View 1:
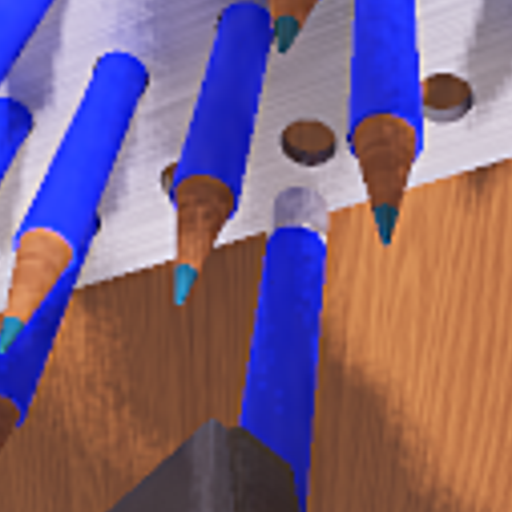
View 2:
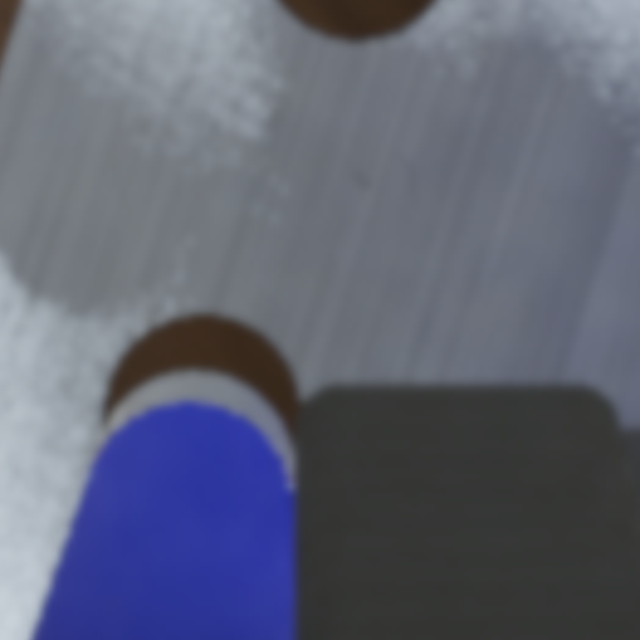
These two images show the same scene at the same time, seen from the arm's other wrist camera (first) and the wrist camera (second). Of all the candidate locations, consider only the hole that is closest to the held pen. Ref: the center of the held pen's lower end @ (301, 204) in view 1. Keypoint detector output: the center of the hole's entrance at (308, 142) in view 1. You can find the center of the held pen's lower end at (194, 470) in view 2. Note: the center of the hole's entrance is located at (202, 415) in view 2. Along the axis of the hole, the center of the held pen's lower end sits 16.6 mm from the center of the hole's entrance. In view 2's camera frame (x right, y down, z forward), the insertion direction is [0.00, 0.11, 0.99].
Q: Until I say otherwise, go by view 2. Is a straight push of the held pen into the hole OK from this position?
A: Yes. It's lined up and straight, so guide it straight in.
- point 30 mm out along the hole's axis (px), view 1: (295, 265)
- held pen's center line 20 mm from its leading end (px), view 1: (290, 297)
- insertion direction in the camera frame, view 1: [0.15, -0.46, 0.88]
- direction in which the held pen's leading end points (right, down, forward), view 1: [0.15, -0.46, 0.88]
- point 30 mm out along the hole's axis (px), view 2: (182, 524)
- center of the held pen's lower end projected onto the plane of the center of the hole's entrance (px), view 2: (204, 415)
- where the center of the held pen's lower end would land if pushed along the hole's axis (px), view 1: (308, 142)
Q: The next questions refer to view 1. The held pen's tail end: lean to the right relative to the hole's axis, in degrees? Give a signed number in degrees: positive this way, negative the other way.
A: 0
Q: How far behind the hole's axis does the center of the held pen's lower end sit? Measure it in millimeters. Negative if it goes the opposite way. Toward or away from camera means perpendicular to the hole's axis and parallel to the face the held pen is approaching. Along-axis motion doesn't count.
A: -0.1
